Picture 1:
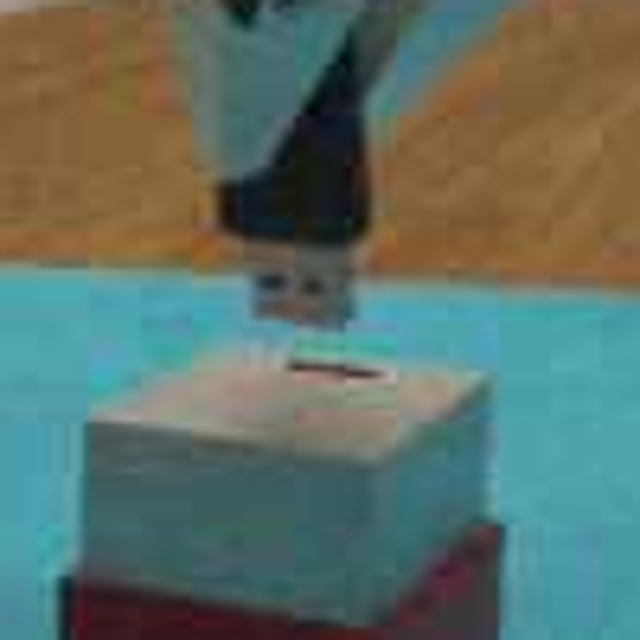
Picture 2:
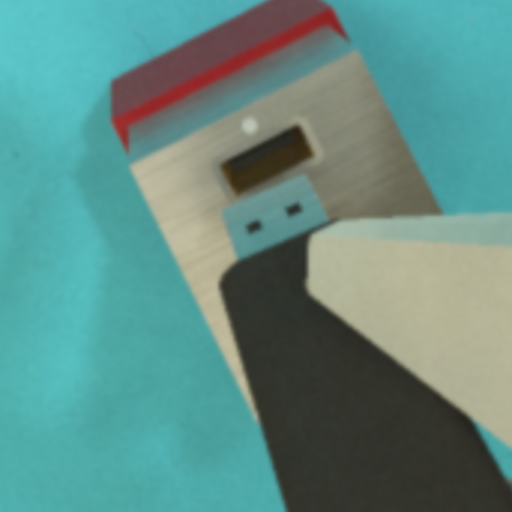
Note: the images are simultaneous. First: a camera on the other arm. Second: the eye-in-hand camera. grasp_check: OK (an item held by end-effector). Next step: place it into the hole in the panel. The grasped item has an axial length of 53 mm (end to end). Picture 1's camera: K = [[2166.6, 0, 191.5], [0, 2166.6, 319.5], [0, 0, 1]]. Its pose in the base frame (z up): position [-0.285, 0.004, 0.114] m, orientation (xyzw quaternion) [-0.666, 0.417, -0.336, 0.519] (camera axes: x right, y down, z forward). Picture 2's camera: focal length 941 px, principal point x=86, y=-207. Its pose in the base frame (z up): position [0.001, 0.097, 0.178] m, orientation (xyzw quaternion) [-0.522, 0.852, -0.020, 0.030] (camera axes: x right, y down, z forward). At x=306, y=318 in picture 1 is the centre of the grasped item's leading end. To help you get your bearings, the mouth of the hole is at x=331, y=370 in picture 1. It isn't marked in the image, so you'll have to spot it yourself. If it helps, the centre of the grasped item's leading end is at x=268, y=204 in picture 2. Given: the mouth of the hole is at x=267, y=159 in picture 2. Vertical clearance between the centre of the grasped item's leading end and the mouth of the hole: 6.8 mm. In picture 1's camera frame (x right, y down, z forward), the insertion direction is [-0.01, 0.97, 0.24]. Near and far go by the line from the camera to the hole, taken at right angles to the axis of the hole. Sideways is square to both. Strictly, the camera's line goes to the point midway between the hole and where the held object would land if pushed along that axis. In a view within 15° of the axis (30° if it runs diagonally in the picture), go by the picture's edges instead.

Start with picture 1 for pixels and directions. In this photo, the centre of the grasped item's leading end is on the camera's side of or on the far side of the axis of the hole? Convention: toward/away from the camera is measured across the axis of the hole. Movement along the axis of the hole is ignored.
camera's side
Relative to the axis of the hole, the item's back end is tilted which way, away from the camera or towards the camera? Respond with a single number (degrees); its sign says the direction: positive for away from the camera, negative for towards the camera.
-14
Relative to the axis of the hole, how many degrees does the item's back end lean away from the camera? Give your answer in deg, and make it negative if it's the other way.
-14
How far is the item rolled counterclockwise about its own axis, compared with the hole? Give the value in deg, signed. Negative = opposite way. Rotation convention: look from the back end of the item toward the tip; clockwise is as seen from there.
-3
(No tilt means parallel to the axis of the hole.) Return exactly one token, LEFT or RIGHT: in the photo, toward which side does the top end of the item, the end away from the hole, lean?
LEFT
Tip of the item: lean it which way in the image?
Left
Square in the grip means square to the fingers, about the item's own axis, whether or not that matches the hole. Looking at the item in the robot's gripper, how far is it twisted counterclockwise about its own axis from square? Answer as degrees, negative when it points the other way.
23
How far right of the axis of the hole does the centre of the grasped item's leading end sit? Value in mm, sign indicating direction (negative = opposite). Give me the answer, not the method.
-3.3
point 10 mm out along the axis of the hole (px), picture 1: x=334, y=290
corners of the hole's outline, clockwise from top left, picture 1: x=277, y=368, x=292, y=359, x=386, y=371, x=372, y=381
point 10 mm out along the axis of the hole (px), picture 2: x=280, y=185
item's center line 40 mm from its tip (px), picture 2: x=388, y=486
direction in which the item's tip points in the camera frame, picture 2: [-0.08, -0.19, 0.98]
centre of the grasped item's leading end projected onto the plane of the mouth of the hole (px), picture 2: x=260, y=185
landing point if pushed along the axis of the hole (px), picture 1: x=304, y=372
